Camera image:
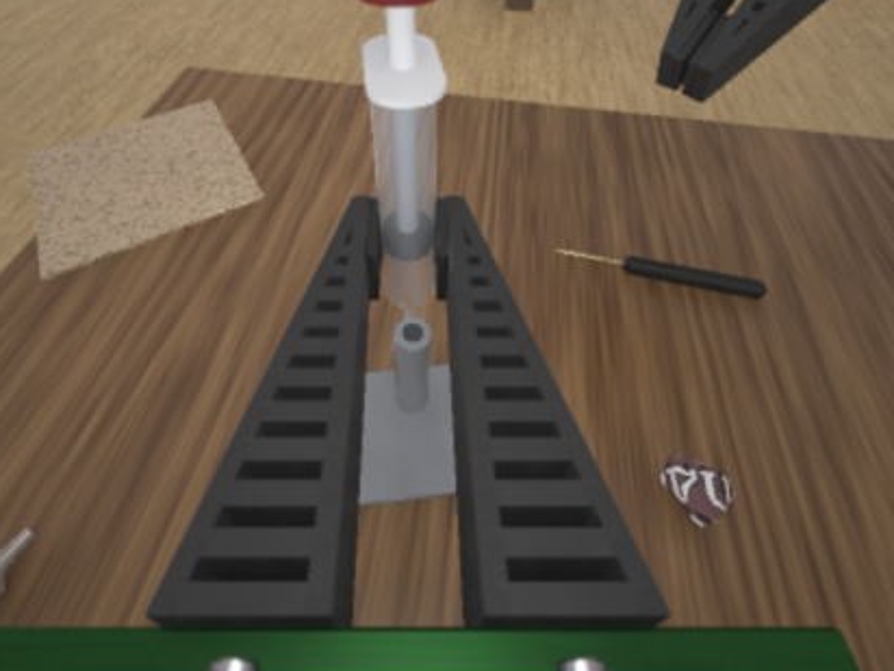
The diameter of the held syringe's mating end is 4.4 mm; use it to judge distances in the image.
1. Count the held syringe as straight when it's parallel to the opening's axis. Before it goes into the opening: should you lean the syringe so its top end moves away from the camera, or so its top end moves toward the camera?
toward

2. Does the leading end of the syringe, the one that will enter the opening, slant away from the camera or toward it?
toward

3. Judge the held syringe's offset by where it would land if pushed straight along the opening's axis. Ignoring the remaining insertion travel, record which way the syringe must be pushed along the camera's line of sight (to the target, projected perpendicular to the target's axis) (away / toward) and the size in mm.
Away, 3.2 mm

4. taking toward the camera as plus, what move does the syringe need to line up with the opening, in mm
-3.2 mm

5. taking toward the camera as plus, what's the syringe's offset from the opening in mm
+3.2 mm
